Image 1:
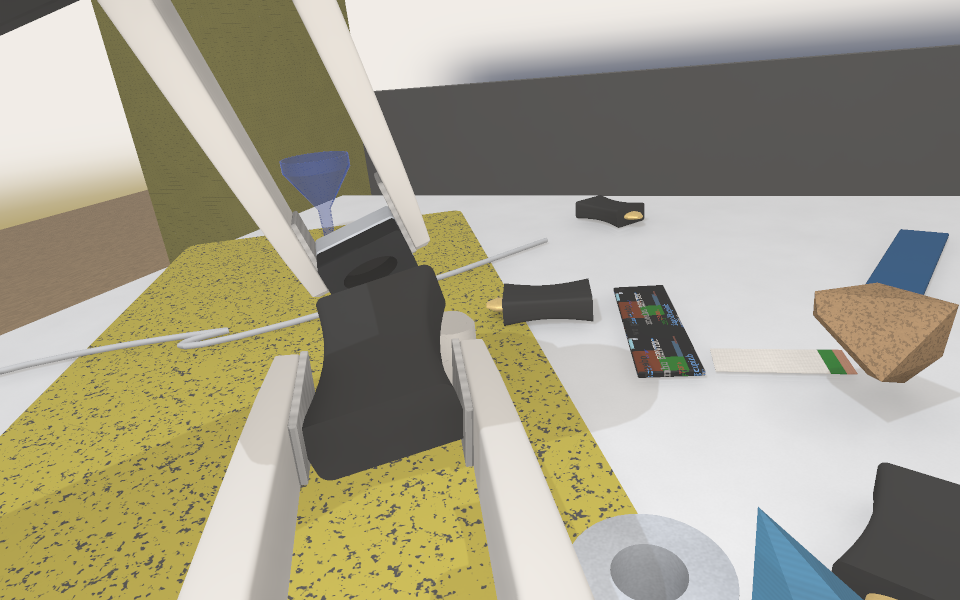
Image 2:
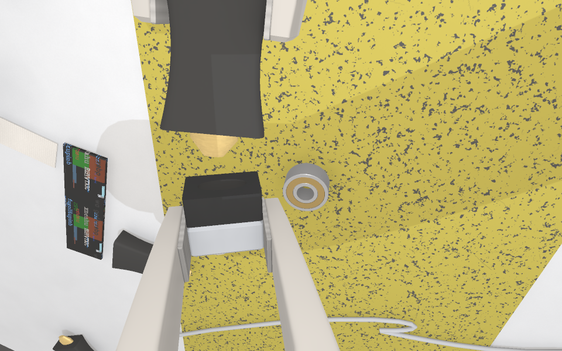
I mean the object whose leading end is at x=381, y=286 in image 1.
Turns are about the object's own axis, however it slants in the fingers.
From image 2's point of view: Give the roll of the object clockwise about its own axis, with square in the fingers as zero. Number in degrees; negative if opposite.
-16

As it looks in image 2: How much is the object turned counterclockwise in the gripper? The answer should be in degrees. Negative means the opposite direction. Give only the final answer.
16

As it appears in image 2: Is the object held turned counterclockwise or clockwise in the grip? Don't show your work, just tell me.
Counterclockwise

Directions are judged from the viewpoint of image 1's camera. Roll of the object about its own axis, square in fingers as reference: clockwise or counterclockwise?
Counterclockwise

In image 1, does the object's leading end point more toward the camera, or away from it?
Away
